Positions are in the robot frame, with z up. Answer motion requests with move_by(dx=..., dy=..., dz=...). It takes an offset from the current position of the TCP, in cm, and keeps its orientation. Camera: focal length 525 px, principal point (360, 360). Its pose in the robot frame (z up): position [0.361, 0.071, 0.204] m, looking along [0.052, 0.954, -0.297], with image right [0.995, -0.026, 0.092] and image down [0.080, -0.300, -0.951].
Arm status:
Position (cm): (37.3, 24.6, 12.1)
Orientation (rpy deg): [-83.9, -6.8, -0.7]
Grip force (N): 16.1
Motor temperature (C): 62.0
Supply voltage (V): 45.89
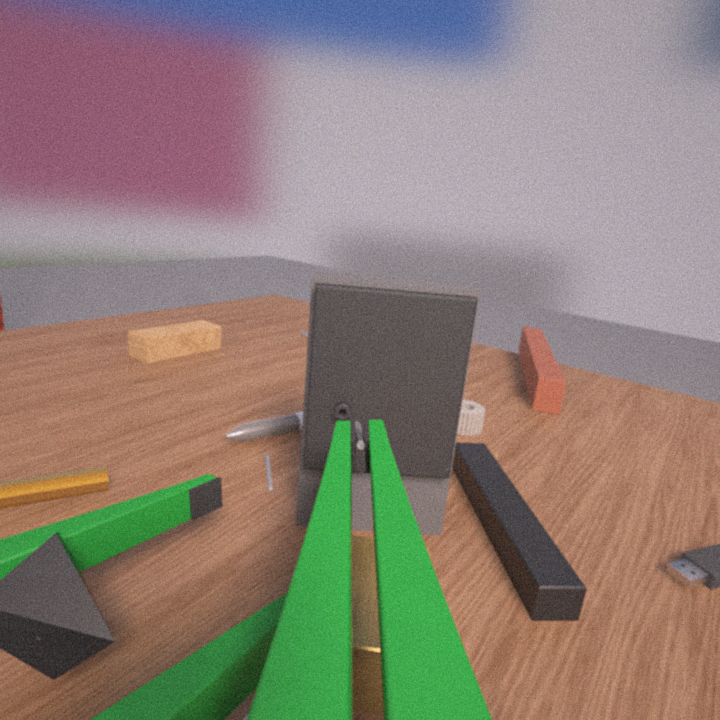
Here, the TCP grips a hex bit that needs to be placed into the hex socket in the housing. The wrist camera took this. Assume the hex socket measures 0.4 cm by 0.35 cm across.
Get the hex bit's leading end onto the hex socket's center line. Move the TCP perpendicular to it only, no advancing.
move_by(dx=-0.6, dy=0.0, dz=0.0)
